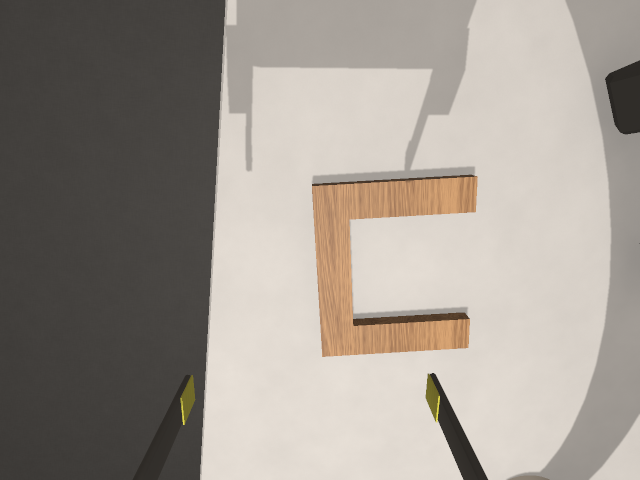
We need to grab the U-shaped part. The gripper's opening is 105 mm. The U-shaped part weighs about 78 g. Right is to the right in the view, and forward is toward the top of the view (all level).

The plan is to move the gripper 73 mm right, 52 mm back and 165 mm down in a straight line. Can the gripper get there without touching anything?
No
